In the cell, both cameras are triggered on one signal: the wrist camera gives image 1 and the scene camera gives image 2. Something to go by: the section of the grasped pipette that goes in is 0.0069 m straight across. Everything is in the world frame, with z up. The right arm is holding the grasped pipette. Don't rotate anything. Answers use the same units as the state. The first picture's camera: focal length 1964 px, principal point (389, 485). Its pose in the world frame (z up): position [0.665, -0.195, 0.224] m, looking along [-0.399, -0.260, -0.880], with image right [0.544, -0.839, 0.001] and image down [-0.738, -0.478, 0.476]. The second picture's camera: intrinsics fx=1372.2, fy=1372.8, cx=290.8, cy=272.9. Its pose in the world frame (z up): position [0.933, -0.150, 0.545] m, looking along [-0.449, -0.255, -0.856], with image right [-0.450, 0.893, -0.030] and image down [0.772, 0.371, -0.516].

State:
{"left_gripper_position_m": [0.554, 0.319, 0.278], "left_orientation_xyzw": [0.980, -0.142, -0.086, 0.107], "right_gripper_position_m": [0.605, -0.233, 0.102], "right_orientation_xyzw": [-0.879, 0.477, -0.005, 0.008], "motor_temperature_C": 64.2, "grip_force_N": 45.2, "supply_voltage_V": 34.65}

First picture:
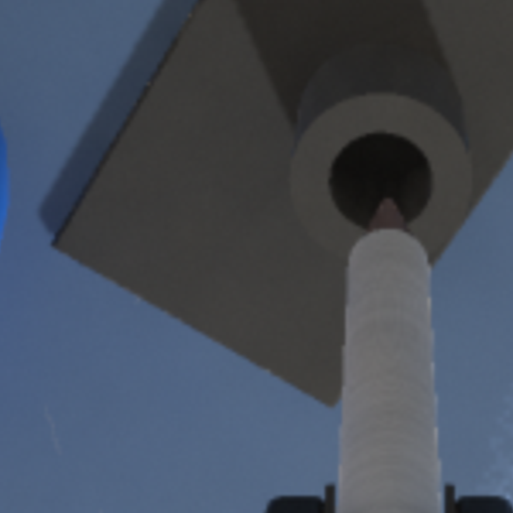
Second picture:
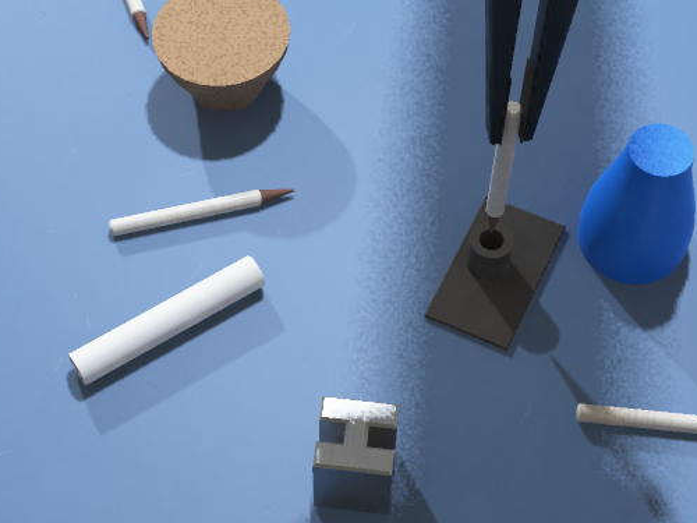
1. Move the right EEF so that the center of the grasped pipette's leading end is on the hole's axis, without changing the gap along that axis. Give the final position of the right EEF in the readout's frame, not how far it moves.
[0.605, -0.232, 0.102]
